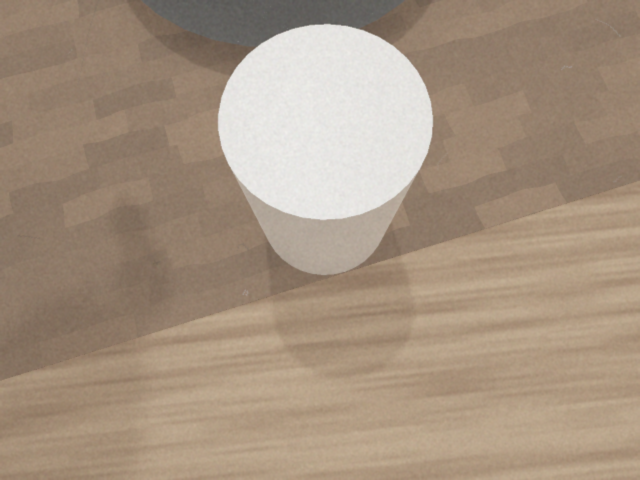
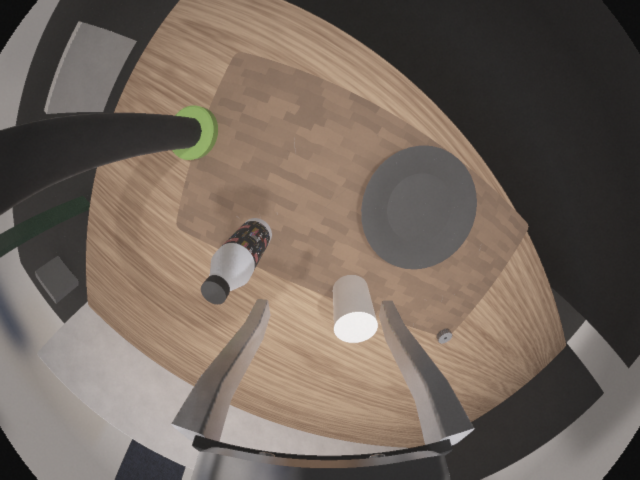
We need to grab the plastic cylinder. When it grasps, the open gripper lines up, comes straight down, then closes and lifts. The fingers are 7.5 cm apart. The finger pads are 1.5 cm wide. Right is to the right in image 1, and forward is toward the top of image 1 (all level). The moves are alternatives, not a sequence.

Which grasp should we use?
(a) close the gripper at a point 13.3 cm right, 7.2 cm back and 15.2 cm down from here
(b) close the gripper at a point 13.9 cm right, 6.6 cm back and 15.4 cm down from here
(a)

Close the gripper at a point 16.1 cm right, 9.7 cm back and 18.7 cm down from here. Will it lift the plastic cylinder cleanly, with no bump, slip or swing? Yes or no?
No

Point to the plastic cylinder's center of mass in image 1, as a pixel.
[324, 177]
